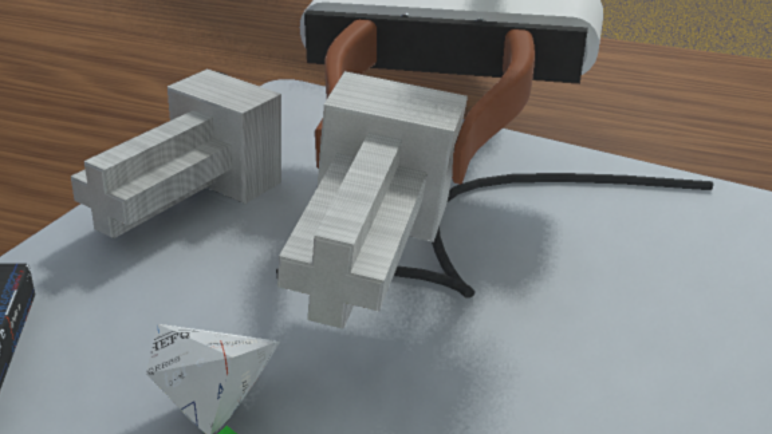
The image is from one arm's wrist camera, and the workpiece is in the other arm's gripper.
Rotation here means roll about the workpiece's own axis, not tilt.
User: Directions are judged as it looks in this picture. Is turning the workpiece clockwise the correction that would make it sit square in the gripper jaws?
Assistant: no

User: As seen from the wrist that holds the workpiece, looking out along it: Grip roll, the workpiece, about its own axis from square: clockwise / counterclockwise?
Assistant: counterclockwise

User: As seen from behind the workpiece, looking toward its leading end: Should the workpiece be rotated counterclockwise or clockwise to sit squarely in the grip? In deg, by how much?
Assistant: 7.1 degrees clockwise

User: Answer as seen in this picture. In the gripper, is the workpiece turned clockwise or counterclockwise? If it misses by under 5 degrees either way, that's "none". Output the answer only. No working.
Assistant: clockwise
